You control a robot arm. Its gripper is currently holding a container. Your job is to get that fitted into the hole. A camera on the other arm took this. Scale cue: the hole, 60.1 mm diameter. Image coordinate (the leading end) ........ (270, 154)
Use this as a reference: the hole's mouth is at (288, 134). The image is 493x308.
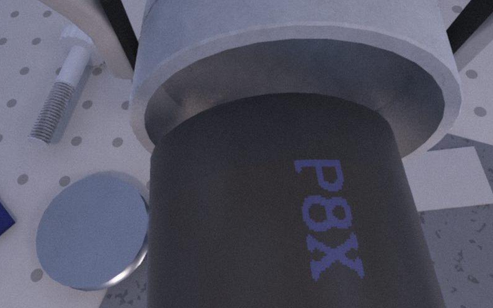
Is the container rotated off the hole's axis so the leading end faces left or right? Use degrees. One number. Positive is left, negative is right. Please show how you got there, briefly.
Leading end at (270, 154)
20 mm back along its center line: (281, 246)
If it were straight, that would be at (272, 246)
The difference has a component of 9.2 px right
At about 5.11 px/mm, that's 9.2 / 5.11 = 1.8 mm
Its back end leans asin(1.8 / 20) = 5° that way, so its leading end points left
So: 5
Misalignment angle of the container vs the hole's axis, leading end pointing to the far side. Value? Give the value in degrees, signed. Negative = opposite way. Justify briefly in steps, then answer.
If it were straight, the container would be seen about 65° from end-on
It's seen about 64° from end-on
Its back end leans 65 - 64 = 1° to the near side, so its leading end points to the far side
So: 1
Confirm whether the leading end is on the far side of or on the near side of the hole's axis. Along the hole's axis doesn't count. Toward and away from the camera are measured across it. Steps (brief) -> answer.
Leading end at (270, 154), hole at (288, 134)
Gap along the axis ≈ 2.3 mm
Pushed straight in, it lands at (269, 145)
Its miss has a component of 9.9 px to the far side
Scale that way ≈ 2.11 px/mm
Offset = 9.9 / 2.11 = 4.7 mm
So: Far side
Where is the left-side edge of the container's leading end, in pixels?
(164, 167)
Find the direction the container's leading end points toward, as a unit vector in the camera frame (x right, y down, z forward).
[-0.08, -0.87, 0.48]
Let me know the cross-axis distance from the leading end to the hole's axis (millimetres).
6.3 mm
